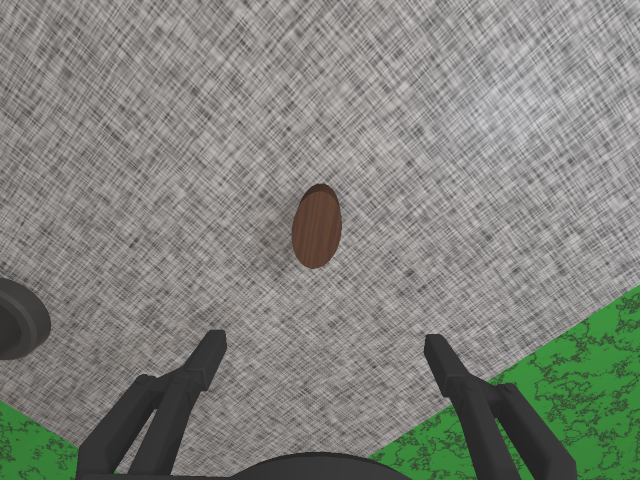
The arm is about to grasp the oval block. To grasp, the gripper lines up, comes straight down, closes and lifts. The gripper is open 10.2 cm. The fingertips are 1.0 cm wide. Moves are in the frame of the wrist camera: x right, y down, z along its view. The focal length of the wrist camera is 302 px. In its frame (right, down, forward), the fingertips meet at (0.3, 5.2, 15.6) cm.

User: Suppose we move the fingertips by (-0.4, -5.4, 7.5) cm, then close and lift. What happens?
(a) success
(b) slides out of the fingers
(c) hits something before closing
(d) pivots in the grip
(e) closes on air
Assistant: e

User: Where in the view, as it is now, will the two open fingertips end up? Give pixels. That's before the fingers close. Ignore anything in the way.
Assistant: (252, 237) and (385, 239)

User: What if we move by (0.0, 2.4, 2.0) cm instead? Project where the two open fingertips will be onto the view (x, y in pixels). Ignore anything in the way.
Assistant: (237, 369) and (412, 373)

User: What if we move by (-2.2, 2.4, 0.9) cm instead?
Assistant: (190, 378) and (377, 382)

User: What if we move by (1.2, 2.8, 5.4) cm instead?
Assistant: (268, 354) and (415, 357)

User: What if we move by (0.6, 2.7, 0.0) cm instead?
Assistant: (239, 391) and (436, 396)
